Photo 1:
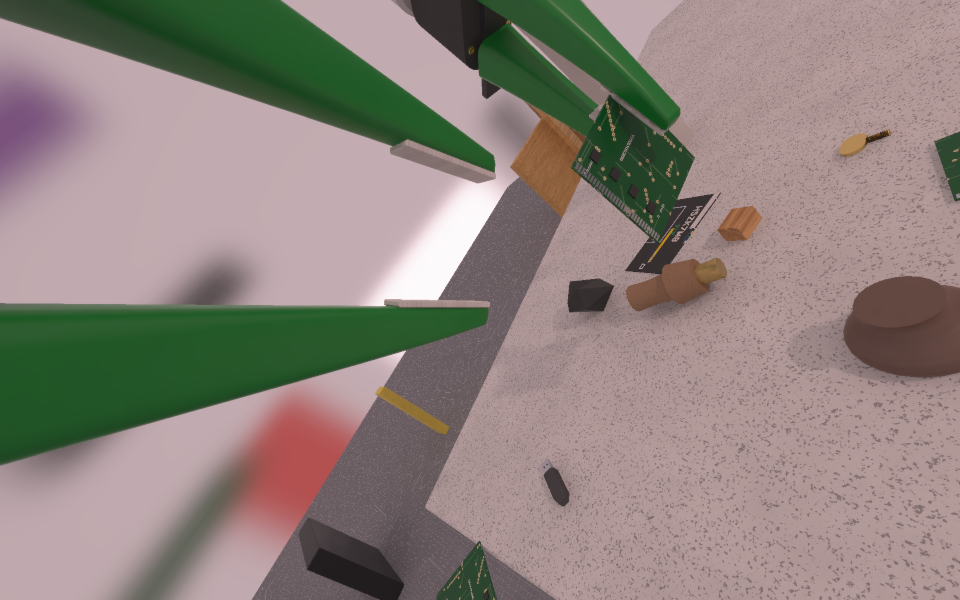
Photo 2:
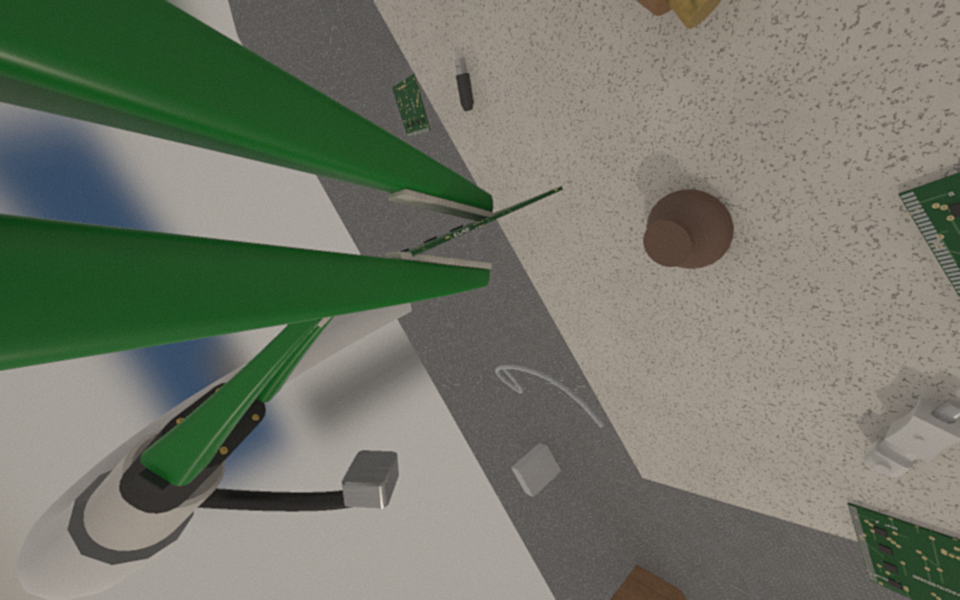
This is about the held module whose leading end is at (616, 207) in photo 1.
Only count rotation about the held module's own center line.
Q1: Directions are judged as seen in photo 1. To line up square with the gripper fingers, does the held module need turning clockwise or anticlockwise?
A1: Anticlockwise
